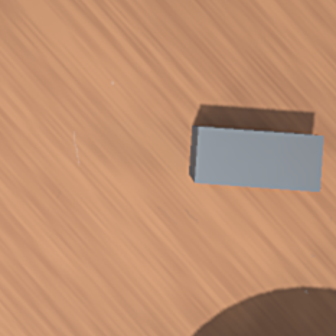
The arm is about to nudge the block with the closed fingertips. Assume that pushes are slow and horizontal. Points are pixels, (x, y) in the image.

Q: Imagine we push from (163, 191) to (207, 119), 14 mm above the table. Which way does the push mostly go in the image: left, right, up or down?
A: up

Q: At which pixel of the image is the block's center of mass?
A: (251, 156)

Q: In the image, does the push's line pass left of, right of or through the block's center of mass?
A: Left of it

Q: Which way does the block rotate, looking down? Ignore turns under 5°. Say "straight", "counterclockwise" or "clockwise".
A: clockwise
